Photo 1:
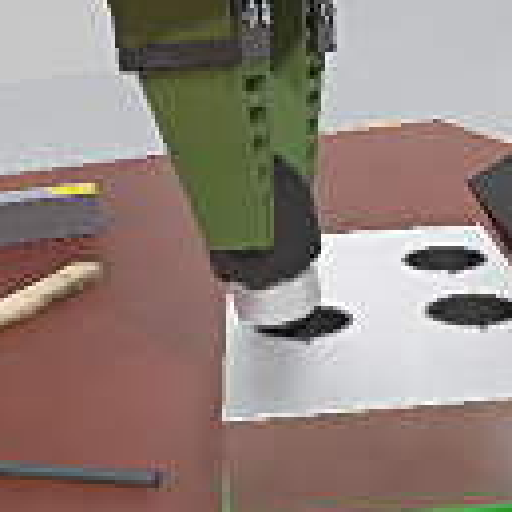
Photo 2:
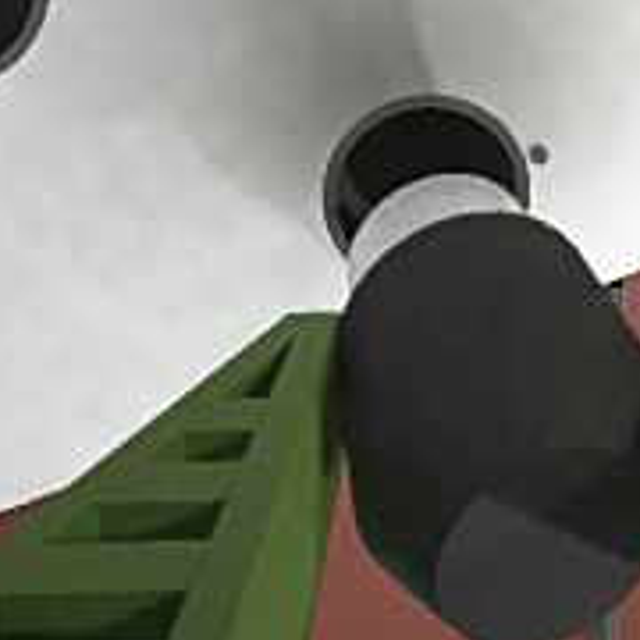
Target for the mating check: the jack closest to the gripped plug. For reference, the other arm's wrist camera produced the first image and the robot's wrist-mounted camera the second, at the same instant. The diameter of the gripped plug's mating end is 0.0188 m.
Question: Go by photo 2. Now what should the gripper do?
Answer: Tilt the gripped plug's rear end 10° left and 7° closer to the camera, pivoting on its tip. Shift the gripped plug 5 mm closer to the camera. Then push it straight in.
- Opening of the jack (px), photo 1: (304, 321)
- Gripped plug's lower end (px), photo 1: (282, 313)
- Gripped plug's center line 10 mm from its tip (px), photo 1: (272, 273)
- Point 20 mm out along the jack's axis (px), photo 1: (299, 232)
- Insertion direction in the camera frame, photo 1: [0.03, 0.96, 0.29]
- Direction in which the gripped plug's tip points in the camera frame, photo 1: [0.17, 0.89, 0.43]
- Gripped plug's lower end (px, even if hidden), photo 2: (436, 244)
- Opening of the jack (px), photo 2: (427, 195)
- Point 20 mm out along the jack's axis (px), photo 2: (435, 296)
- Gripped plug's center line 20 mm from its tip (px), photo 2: (490, 383)
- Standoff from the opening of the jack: 2 mm
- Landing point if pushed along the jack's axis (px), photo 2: (435, 236)
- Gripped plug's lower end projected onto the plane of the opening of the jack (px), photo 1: (282, 321)
